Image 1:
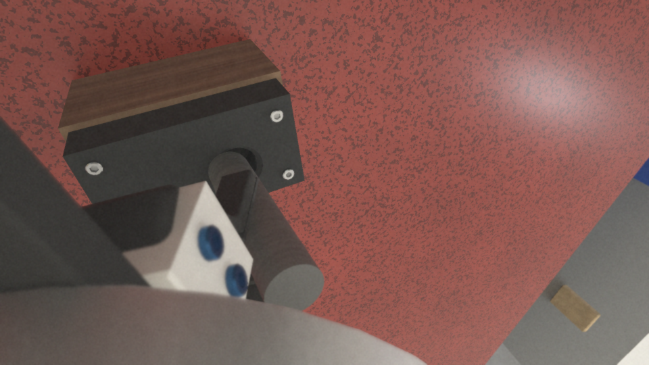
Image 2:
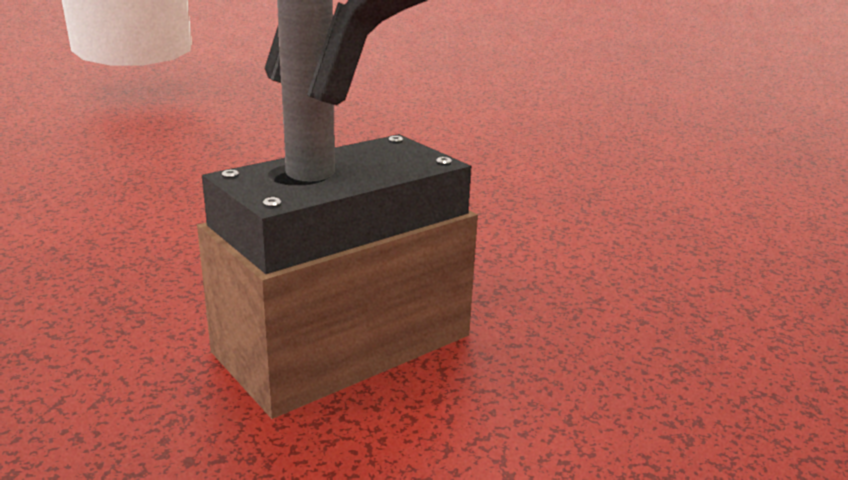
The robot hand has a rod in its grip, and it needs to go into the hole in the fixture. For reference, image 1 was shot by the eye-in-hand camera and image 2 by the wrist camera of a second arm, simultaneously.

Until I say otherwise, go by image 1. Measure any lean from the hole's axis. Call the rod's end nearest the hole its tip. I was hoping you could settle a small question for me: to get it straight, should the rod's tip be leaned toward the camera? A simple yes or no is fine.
Yes

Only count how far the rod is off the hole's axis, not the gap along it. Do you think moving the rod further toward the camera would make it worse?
Yes

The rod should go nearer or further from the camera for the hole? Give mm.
Further, 1.0 mm.

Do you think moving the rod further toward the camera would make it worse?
Yes

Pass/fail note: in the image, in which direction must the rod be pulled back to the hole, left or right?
Right

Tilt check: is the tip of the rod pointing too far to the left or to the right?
left
